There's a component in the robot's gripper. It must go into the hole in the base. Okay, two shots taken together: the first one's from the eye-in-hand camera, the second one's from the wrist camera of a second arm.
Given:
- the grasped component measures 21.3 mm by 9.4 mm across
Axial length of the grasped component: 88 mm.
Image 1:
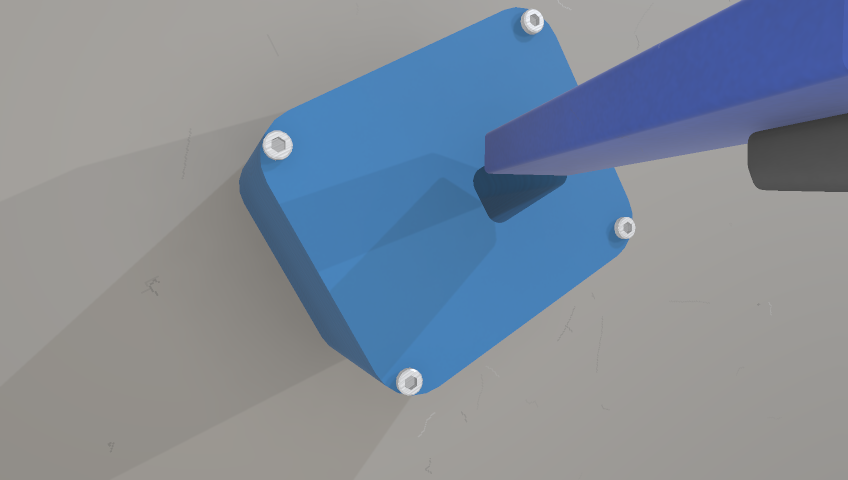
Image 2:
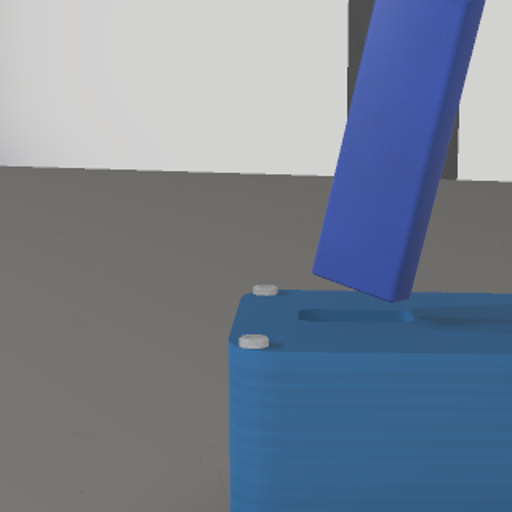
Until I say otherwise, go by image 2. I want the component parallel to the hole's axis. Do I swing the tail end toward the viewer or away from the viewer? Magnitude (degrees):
Away, 3 deg
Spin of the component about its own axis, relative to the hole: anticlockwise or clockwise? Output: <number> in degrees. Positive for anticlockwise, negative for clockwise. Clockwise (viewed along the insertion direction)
-29
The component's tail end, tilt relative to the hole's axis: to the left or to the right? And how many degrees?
Right, 12 deg
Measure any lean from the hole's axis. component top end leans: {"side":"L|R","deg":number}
{"side":"R","deg":12}
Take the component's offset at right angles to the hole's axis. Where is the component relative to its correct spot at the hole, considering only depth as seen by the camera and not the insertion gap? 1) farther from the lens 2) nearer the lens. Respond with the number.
2
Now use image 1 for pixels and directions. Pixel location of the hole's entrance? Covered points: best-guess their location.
(522, 177)
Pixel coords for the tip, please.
(528, 154)
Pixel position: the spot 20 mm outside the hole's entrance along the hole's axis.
(574, 165)
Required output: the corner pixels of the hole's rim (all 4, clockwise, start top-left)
(468, 175), (548, 128), (571, 179), (494, 228)
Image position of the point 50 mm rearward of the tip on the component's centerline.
(659, 113)
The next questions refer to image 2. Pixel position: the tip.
(360, 286)
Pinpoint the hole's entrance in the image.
(356, 315)
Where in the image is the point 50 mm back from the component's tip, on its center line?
(414, 63)
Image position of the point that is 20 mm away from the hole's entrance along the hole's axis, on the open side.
(357, 228)
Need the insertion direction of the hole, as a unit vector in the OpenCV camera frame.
[-0.04, 0.97, 0.24]
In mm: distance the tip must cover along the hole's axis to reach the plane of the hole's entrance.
8 mm
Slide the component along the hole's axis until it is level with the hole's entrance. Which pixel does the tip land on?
(359, 320)
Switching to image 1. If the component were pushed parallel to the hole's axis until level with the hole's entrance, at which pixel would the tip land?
(510, 159)
